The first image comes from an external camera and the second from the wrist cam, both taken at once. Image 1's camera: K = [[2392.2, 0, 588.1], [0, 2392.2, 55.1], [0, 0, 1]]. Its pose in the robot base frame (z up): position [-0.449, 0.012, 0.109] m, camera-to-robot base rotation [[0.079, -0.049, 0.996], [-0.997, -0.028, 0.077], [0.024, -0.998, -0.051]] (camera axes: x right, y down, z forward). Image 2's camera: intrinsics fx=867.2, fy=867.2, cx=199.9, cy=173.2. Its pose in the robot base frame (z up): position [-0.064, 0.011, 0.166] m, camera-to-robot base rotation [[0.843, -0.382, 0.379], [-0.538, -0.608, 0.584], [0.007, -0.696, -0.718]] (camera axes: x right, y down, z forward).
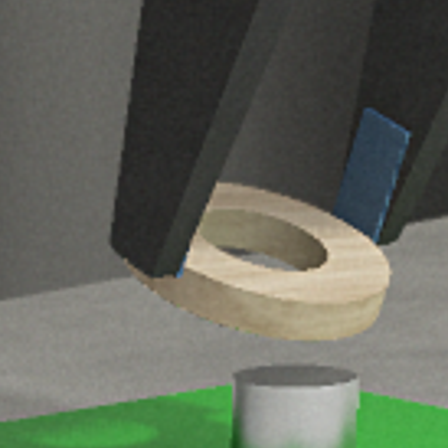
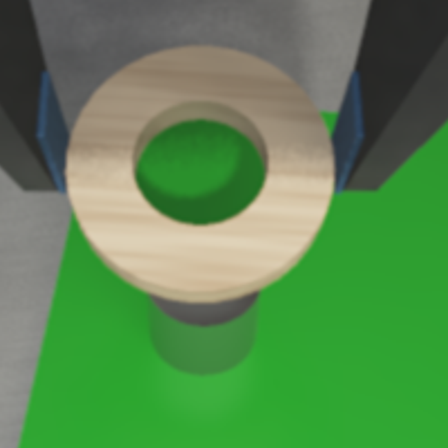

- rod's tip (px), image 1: [295, 375]
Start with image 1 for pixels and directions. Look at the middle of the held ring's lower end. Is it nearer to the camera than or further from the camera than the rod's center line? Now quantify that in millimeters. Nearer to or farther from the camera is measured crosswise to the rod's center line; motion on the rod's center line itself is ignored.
7.3 mm further
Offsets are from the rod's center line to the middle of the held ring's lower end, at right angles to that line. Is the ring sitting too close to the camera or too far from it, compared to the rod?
Too far
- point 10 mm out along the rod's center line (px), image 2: [204, 246]
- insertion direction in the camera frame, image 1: [-0.02, 1.00, 0.05]
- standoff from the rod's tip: 17.7 mm
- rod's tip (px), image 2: [204, 278]
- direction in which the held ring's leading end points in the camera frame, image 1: [-0.31, 0.91, 0.27]
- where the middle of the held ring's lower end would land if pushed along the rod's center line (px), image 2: [199, 235]
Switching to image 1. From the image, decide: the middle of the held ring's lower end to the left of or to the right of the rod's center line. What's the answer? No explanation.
left
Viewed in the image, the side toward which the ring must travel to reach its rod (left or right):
Right
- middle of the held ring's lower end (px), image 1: [251, 277]
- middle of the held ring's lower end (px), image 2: [200, 177]
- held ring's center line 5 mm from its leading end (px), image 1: [258, 254]
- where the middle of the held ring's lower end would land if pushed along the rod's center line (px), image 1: [249, 368]
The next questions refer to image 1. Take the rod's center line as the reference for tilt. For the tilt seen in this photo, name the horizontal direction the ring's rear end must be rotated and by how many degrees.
Left, 15°
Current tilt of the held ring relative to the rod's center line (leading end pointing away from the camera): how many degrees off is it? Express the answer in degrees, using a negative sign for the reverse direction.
15
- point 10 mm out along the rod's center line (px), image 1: [296, 323]
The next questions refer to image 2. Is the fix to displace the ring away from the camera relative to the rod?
No
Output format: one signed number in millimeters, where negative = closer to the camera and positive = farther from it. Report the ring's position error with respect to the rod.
11.3
